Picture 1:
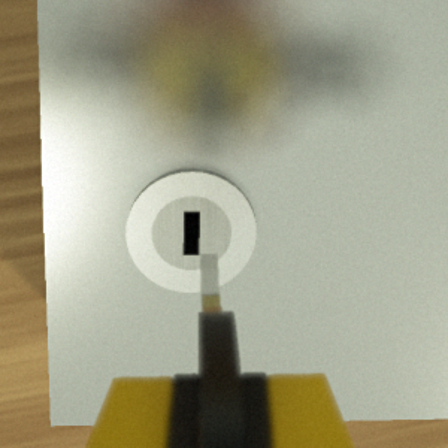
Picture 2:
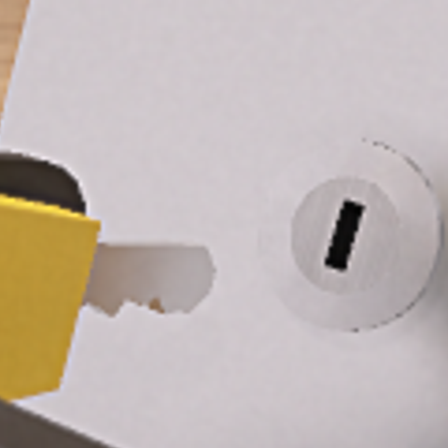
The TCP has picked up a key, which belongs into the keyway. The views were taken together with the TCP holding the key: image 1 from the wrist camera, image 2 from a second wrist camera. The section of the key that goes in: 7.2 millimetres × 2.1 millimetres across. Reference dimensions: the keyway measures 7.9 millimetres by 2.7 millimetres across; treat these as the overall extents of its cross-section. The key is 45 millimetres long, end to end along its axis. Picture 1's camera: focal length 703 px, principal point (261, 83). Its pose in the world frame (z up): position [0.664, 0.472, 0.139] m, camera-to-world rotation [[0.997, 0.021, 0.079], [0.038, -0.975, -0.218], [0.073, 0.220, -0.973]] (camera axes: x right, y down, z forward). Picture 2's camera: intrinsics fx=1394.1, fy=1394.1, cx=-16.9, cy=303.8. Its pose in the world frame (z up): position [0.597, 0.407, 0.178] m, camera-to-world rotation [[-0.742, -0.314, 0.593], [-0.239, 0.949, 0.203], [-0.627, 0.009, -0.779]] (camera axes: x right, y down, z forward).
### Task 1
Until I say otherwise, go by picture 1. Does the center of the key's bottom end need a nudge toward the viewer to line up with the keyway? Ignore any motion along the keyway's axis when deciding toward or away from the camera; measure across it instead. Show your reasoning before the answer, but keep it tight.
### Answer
Picture 1: tip at (208, 267), keyway at (191, 233)
Picture 2: tip at (205, 278), keyway at (344, 235)
Let g be the gap along the axis, d the offset away from picture 1's camera, and s the offset to the right in picture 1
s ≈ 2.6 mm
In picture 1 it looks 4.3 mm out along the axis: 0.42 g + 0.91 d - 0.02 s = 4.3
In picture 2 it looks 13.3 mm out along the axis: 0.41 g - 0.21 d + 0.89 s = 13.3
Solving: g = 23.7 mm, d = -6.1 mm
Answer: No
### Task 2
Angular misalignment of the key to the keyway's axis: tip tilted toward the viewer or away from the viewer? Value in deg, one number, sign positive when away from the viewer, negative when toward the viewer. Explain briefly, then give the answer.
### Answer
Tip at (208, 267)
30 mm back along its center line: (216, 420)
If it were straight, that would be at (208, 425)
The difference has a component of 5.3 px toward the viewer
At about 9.65 px/mm, that's 5.3 / 9.65 = 0.5 mm
Its back end leans asin(0.5 / 30) = 1° that way, so its tip points away from the viewer
Answer: 1
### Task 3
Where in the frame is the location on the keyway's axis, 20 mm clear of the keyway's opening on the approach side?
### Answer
(188, 295)
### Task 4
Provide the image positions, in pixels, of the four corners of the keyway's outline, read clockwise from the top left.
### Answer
(183, 211), (200, 211), (199, 255), (183, 255)
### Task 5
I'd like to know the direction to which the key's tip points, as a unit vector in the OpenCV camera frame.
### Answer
[-0.10, -0.20, 0.97]
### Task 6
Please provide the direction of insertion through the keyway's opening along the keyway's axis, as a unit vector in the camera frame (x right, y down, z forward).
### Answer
[-0.07, -0.22, 0.97]
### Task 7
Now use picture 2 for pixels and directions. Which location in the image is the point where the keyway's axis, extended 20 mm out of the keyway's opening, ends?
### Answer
(260, 230)
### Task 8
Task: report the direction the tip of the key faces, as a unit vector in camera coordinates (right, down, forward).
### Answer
[0.65, -0.02, 0.76]
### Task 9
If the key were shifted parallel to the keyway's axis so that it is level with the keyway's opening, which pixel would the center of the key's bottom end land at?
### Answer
(308, 279)
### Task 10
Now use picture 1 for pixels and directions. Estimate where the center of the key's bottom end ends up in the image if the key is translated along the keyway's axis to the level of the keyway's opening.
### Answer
(208, 199)
